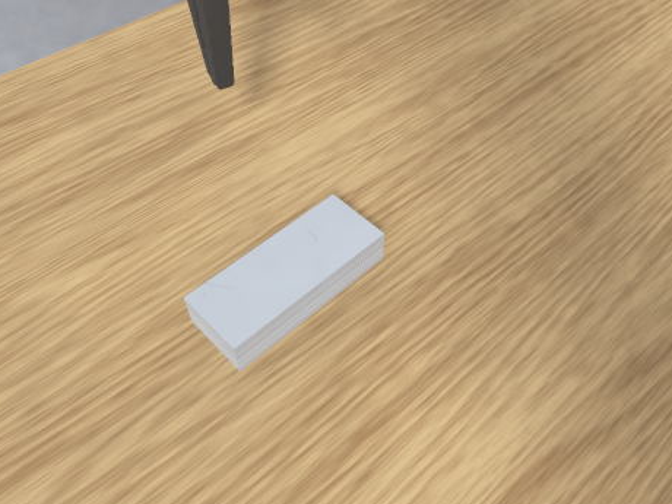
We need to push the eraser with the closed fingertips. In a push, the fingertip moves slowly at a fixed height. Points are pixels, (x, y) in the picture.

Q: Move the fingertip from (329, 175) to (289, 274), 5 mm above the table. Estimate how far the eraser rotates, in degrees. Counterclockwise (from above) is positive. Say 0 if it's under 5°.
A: -15
